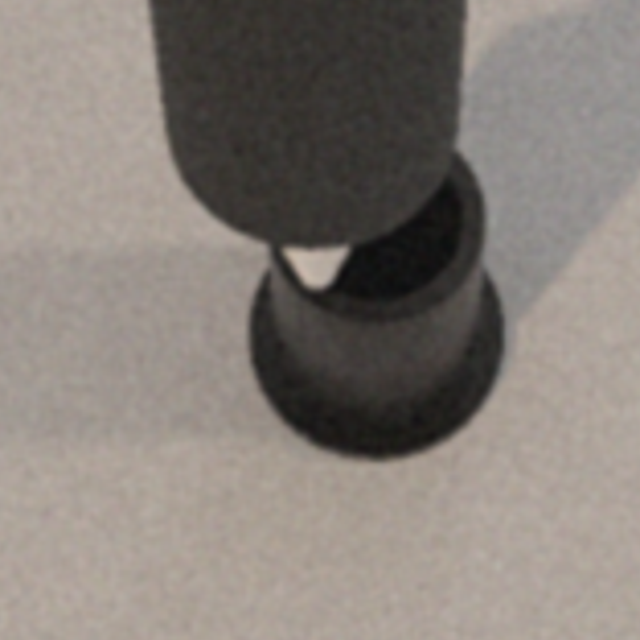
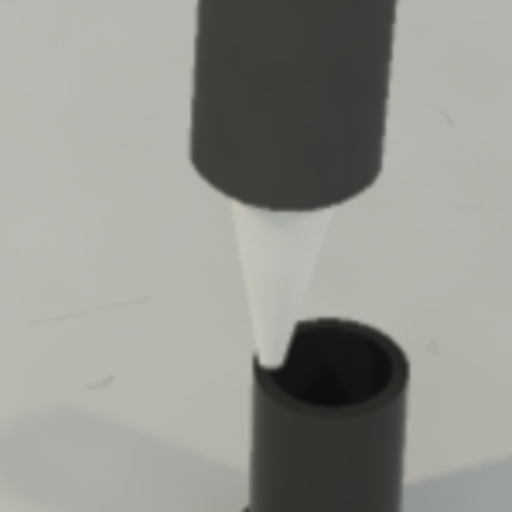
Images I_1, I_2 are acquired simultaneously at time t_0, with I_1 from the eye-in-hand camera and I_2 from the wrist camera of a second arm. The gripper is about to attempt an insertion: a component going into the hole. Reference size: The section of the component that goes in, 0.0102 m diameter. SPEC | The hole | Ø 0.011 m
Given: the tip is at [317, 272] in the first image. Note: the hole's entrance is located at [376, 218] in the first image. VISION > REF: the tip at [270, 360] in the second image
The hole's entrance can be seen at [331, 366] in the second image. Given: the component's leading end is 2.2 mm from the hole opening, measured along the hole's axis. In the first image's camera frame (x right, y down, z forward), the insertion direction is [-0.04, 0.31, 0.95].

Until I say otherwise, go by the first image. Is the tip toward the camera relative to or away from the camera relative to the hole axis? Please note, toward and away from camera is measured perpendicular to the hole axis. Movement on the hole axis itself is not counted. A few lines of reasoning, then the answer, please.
The first image: tip at [317, 272], hole at [376, 218]
The second image: tip at [270, 360], hole at [331, 366]
Let g be the gap along the axis, d the offset away from the first image's camera, and s the offset to the right in the first image
s ≈ -3.8 mm
In the first image it looks -3.3 mm out along the axis: 0.37 g + 0.93 d + 0.02 s = -3.3
In the second image it looks 0.3 mm out along the axis: 0.78 g + 0.57 d - 0.28 s = 0.3
Solving: g = 2.2 mm, d = -4.3 mm
Final answer: toward
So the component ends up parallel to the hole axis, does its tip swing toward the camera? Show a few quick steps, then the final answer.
If it were straight, the component would be seen about 21° from end-on
It's seen about 24° from end-on
Its top leans 24 - 21 = 3° away from the camera, so its tip points toward the camera
Final answer: no
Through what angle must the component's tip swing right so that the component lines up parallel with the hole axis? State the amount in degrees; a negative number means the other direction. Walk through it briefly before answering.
Tip at [317, 272]
30 mm back along its center line: [310, 38]
If it were straight, that would be at [305, 68]
The difference has a component of 5.6 px right
At about 19.15 px/mm, that's 5.6 / 19.15 = 0.3 mm
Its top leans asin(0.3 / 30) = 1° that way, so its tip points left
Final answer: 1
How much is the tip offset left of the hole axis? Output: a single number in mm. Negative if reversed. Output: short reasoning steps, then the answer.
Tip at [317, 272], hole at [376, 218]
Gap along the axis ≈ 2.2 mm
Pushed straight in, it lands at [317, 284]
Its miss has a component of 60.2 px left
Scale that way ≈ 16.0 px/mm
Offset = 60.2 / 16.0 = 3.8 mm
Final answer: 3.8
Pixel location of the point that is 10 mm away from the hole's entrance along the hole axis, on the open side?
[375, 156]
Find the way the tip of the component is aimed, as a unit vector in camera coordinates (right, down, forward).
[-0.05, 0.36, 0.93]
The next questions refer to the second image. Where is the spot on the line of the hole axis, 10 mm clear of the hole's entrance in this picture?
[334, 276]
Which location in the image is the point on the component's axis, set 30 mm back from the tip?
[292, 64]
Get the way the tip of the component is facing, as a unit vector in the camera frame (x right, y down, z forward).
[-0.06, 0.88, 0.46]
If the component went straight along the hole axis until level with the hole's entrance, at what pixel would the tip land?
[270, 380]
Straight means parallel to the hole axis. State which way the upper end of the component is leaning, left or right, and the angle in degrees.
Right, 2 degrees
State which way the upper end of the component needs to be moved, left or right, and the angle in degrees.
Left, 2 degrees
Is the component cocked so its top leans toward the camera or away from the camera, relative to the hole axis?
away
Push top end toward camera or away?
toward
